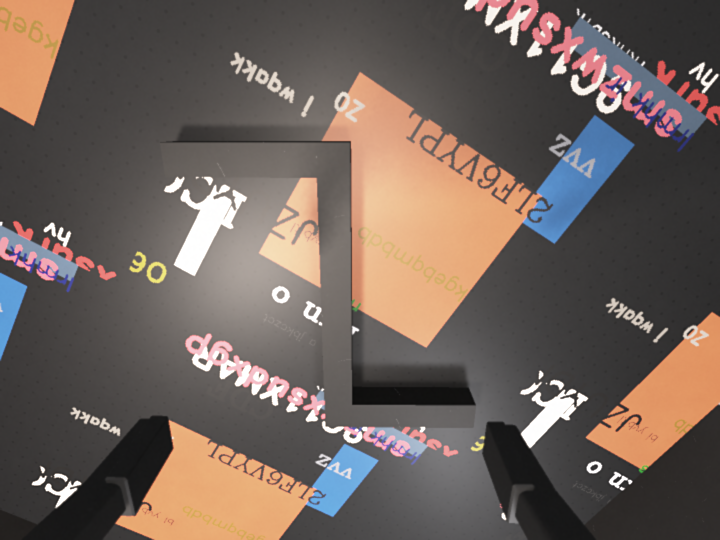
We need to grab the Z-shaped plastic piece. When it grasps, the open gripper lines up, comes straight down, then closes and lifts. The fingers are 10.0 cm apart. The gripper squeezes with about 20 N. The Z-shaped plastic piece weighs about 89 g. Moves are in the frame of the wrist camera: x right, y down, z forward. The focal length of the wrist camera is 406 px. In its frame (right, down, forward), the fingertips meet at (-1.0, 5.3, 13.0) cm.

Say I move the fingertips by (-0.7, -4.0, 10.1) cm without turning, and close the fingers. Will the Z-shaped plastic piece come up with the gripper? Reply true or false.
true
